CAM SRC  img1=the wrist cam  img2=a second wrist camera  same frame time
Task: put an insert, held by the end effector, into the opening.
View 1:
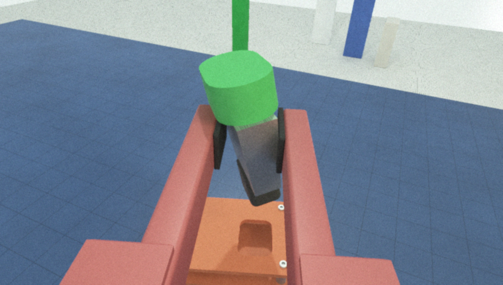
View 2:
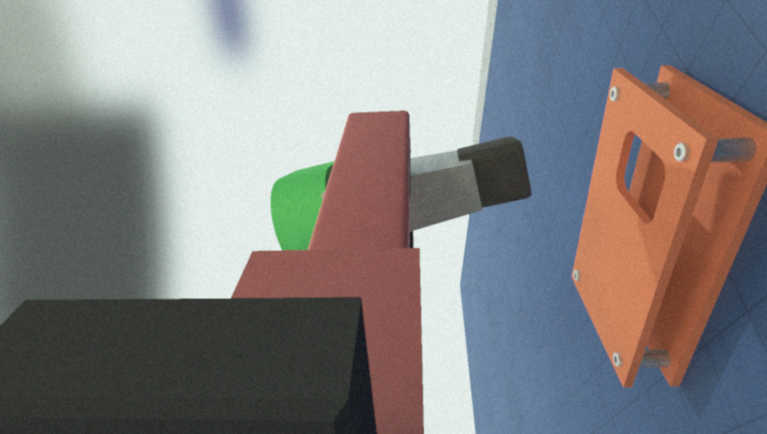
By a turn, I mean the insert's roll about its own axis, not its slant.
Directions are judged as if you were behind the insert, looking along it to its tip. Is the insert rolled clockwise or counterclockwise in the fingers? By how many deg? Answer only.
20° counterclockwise
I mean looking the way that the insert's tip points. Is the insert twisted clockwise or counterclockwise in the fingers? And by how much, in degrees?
20° counterclockwise
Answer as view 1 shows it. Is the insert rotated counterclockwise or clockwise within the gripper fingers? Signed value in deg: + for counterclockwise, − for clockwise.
20
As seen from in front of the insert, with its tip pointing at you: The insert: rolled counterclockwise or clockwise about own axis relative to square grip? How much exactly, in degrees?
20° clockwise
